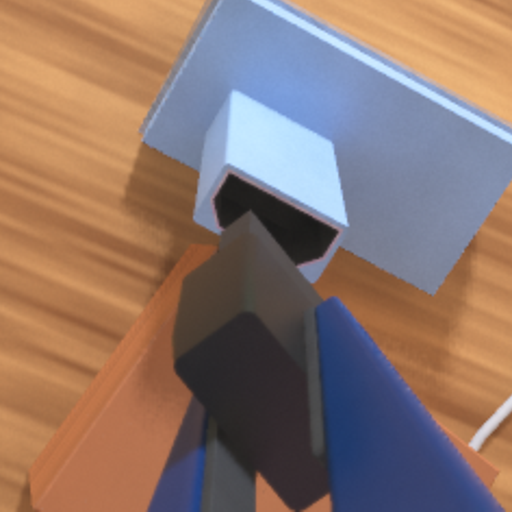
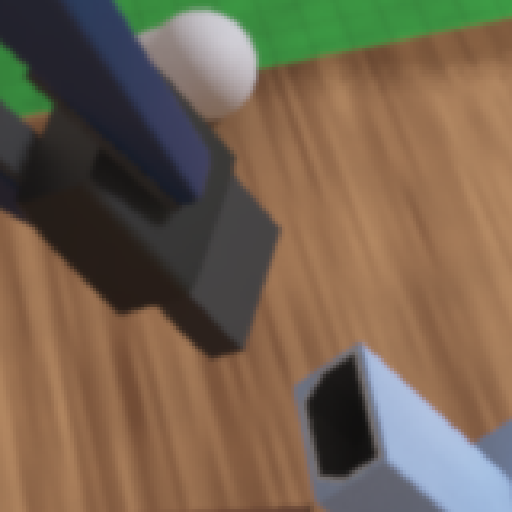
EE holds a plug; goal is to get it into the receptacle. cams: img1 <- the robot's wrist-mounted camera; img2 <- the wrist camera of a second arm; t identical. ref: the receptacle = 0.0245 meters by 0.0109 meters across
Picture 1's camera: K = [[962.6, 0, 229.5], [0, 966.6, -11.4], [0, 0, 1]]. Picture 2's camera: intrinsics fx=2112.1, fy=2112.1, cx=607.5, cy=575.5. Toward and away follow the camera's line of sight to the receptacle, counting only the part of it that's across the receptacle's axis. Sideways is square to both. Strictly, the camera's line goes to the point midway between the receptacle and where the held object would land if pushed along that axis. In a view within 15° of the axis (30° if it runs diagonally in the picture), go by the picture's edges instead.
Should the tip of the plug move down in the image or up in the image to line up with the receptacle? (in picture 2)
Down
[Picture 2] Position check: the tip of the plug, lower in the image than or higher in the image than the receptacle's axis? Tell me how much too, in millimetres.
Higher, 3.9 mm
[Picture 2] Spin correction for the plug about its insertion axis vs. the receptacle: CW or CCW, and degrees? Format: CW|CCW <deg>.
CCW 22.5
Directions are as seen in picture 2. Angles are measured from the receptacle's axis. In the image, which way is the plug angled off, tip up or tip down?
Tip down
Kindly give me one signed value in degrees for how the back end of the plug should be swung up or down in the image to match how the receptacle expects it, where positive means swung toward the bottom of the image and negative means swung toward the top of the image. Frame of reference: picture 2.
+4.9°
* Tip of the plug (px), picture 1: (270, 282)
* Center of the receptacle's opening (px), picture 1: (270, 224)
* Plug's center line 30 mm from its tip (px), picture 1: (272, 383)
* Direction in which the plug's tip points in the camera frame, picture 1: [0.04, -0.15, 0.99]
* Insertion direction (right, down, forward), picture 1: [0.03, -0.23, 0.97]
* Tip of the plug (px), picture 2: (236, 297)
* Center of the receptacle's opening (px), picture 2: (339, 421)
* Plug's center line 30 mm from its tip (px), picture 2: (108, 159)
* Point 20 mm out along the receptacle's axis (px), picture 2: (257, 351)
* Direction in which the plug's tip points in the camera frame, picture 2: [0.47, 0.54, 0.70]
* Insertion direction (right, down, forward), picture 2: [0.52, 0.48, 0.71]
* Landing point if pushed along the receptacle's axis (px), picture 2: (353, 400)
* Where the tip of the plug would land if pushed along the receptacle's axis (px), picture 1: (269, 205)
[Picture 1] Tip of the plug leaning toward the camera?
No
